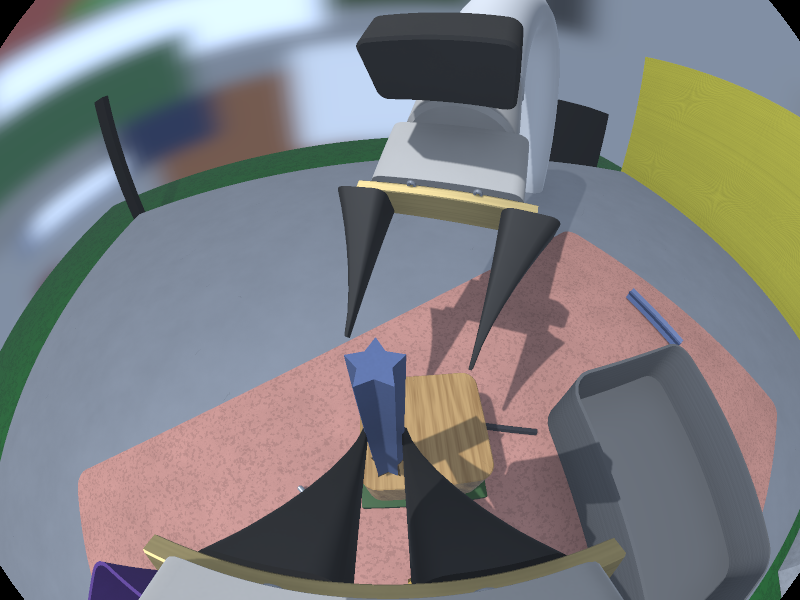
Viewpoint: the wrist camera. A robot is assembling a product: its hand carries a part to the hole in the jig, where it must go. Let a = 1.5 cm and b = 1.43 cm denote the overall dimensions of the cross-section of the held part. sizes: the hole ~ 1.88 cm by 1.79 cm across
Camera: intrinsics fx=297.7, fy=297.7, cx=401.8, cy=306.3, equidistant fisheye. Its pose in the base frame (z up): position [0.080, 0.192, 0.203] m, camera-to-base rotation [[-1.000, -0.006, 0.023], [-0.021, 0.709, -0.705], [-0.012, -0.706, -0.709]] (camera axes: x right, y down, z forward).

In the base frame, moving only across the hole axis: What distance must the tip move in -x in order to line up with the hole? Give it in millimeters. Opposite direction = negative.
-0.2
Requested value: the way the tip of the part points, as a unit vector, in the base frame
[0.02, 0.00, -1.00]
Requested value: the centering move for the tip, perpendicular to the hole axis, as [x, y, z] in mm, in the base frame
[0.2, -2.5, 0.0]
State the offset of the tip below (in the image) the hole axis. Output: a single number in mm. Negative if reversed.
2.5
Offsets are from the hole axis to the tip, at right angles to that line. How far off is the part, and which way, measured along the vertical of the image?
2.5 mm toward the bottom
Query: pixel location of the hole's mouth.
(388, 462)
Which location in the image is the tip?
(388, 463)
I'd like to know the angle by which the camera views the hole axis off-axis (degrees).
15
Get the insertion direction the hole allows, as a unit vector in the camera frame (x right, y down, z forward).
[0.01, 0.71, 0.71]
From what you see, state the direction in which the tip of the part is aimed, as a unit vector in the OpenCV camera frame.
[0.00, 0.71, 0.71]
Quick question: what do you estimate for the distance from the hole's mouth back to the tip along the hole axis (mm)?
6.6
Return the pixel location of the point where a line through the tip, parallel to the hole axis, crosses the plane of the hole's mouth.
(388, 466)
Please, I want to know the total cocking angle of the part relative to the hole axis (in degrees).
1
